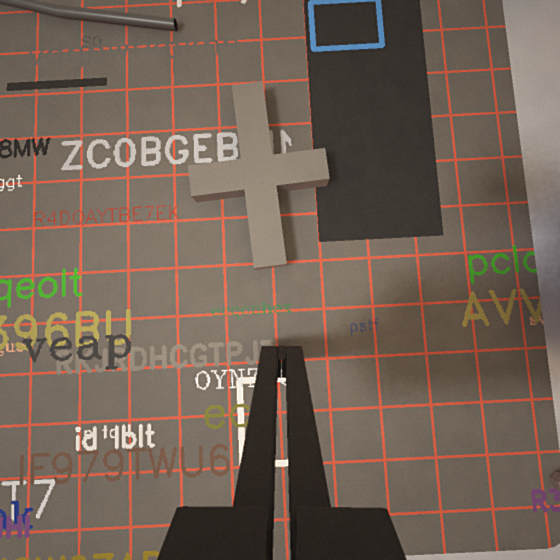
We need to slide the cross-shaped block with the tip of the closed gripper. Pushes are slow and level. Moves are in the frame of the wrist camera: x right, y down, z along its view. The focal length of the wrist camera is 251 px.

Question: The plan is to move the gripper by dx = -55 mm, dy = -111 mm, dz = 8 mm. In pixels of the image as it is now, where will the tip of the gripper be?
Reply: (194, 175)

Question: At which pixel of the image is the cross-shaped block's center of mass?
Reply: (259, 176)

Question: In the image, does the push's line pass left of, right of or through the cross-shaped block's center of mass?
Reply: Left of it

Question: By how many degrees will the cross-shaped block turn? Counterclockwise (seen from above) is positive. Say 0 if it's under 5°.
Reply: -40
